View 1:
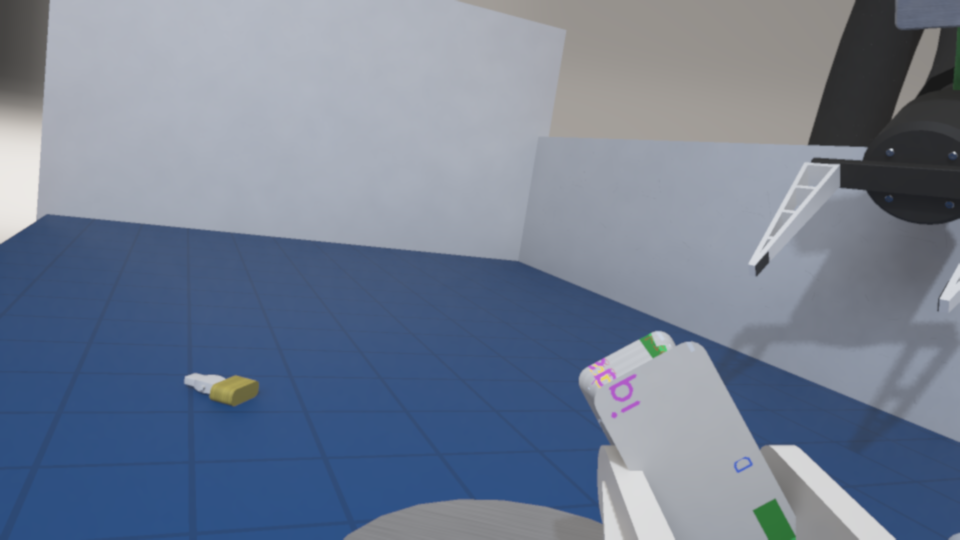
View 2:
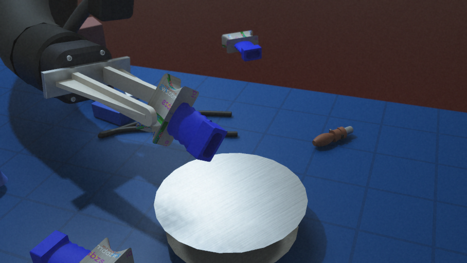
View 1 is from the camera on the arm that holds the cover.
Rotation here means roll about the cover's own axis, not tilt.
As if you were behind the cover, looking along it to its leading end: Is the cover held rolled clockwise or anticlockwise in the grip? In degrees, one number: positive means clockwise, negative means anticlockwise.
-28
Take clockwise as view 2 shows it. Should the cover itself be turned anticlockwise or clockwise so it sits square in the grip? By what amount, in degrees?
28 degrees anticlockwise
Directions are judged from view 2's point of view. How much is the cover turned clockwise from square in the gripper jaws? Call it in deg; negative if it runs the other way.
28
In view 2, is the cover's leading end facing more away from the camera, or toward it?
toward
